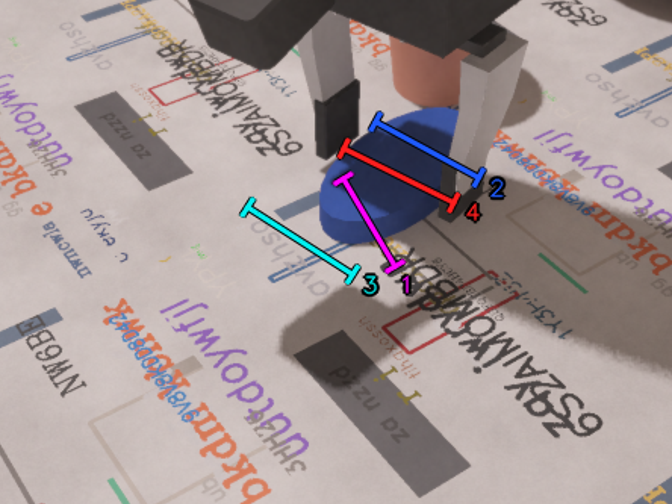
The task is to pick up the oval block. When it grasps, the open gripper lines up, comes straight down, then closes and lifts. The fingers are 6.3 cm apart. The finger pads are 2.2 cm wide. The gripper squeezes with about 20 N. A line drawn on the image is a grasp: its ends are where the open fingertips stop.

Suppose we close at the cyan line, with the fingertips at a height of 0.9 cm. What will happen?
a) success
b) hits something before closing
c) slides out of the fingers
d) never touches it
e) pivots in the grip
d
